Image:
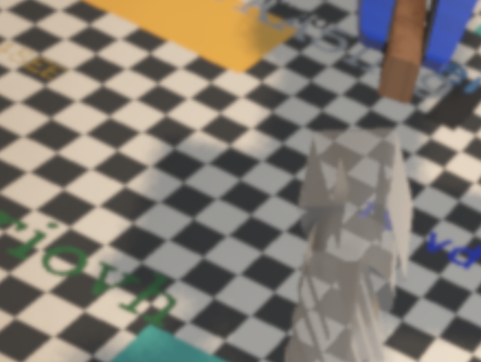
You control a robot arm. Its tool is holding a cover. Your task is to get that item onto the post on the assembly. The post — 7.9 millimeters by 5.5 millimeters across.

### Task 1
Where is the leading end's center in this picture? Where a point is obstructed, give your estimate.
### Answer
(364, 170)

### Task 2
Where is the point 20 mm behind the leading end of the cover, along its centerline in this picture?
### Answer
(351, 260)

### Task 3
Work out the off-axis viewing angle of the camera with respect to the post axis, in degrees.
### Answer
34

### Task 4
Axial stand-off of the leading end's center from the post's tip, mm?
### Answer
19.4 mm

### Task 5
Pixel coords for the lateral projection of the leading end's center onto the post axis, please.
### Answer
(388, 157)

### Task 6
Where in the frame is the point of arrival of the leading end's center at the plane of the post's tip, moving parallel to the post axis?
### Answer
(376, 93)

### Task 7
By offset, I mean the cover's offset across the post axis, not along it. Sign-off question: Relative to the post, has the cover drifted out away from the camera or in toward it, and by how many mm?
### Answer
Out away from the camera, 3.4 mm

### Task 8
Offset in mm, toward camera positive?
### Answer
-3.4 mm

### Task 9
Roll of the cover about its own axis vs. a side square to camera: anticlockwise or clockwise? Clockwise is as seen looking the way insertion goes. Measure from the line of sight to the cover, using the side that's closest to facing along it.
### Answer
Anticlockwise

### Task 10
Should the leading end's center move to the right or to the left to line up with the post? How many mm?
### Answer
3.2 mm right

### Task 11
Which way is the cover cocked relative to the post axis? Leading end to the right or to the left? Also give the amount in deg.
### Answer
0°

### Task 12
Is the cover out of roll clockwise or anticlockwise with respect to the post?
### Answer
Anticlockwise

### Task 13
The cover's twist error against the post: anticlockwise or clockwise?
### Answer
The twist error is anticlockwise.
